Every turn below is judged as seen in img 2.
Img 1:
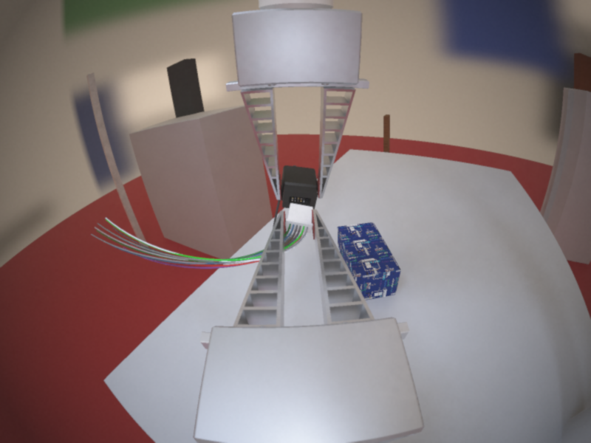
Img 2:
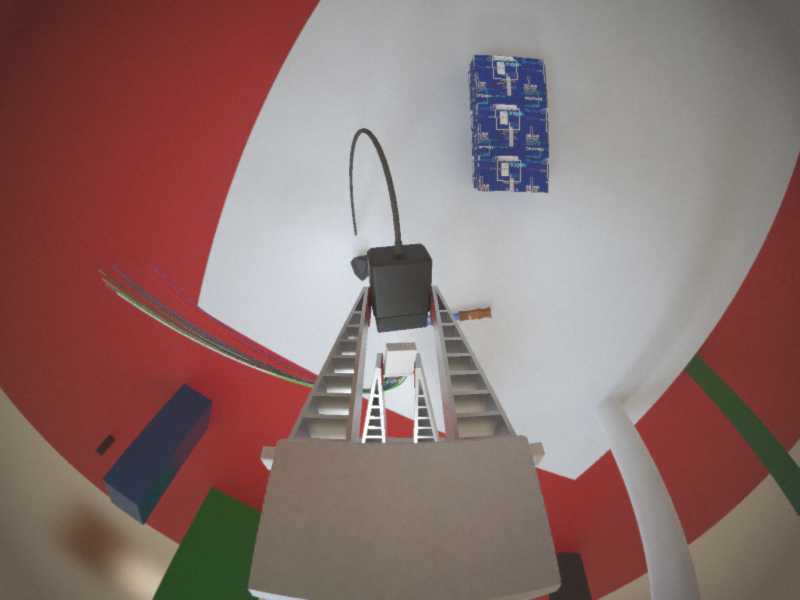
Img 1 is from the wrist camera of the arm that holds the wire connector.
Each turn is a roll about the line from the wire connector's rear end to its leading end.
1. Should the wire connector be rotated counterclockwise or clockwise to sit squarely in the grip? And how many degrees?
clockwise, 11°
